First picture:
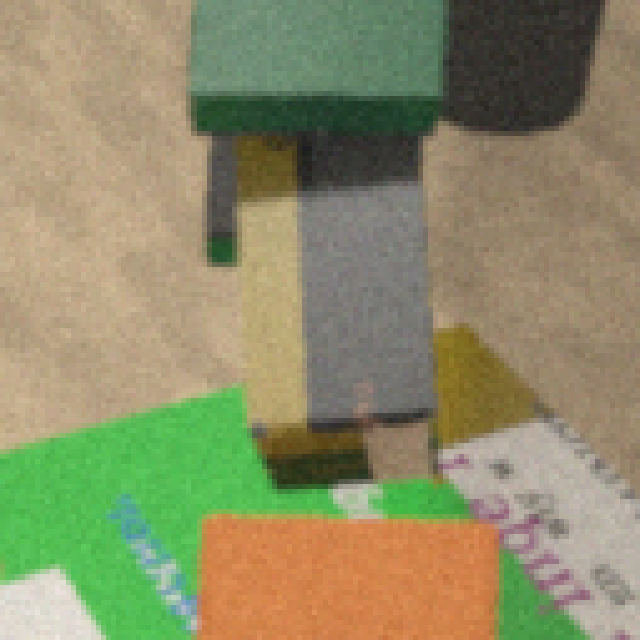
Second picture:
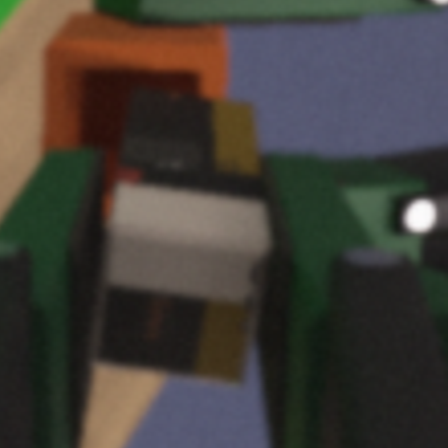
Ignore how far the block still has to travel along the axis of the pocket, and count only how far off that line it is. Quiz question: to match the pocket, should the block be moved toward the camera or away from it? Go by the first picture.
Away from it
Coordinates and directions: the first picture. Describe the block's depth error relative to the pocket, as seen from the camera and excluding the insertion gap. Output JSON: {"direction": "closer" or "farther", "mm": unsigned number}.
{"direction": "closer", "mm": 7.7}
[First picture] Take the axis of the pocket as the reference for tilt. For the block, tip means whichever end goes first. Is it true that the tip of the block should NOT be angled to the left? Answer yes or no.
no
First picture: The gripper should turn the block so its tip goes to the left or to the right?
So the tip goes to the left.
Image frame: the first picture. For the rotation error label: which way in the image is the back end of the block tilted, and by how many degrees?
Left, 5°
